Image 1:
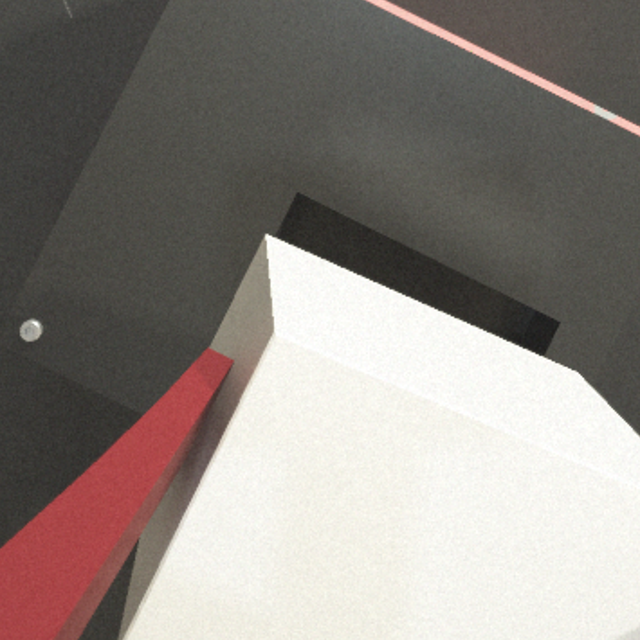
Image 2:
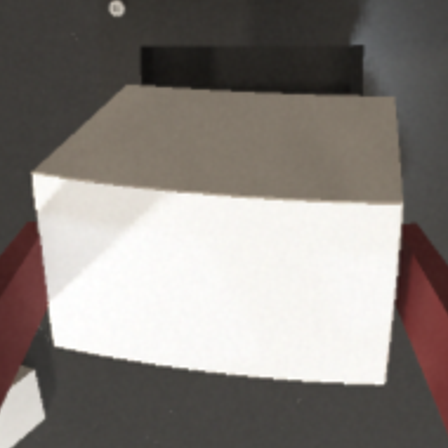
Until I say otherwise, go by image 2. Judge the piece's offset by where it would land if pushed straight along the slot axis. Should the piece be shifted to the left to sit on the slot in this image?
Yes
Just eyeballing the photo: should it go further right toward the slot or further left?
It should go further left.
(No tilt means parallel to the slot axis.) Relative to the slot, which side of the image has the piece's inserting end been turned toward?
Right
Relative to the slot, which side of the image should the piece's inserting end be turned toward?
Left
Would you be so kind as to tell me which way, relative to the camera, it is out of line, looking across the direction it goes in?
Away from the camera
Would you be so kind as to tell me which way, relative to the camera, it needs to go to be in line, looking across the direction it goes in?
Toward the camera
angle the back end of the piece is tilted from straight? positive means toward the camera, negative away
-4.4°
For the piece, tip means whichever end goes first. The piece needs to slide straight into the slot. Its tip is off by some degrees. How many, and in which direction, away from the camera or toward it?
4.4 degrees, toward the camera.
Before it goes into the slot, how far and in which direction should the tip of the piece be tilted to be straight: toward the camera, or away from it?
4.4° away from the camera
